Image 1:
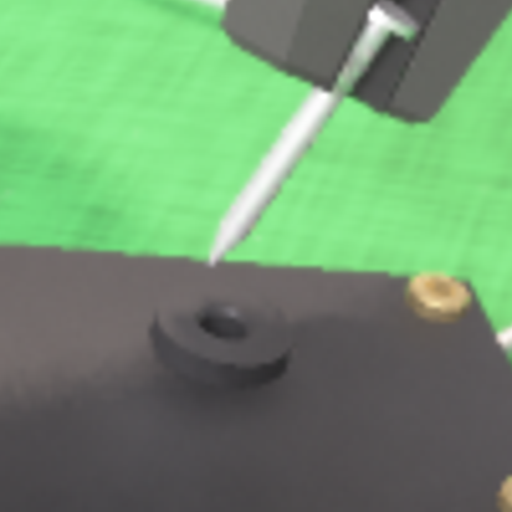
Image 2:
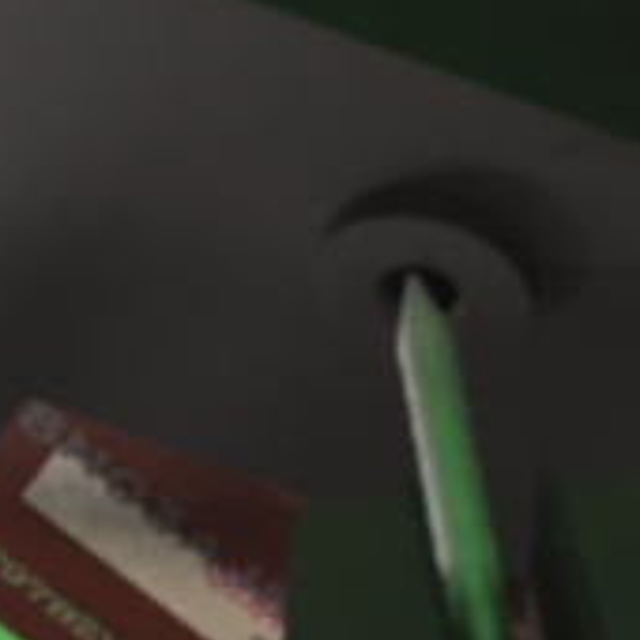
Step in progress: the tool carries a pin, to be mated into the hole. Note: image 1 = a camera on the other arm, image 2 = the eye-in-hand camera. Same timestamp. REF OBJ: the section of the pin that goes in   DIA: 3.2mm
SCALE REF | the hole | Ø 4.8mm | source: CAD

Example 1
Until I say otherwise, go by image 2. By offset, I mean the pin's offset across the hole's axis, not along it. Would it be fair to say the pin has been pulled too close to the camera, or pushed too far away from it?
pulled

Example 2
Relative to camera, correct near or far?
Far

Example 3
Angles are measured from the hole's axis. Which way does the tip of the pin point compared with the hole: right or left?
Left

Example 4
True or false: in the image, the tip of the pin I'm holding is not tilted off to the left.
False

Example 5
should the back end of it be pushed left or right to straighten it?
left
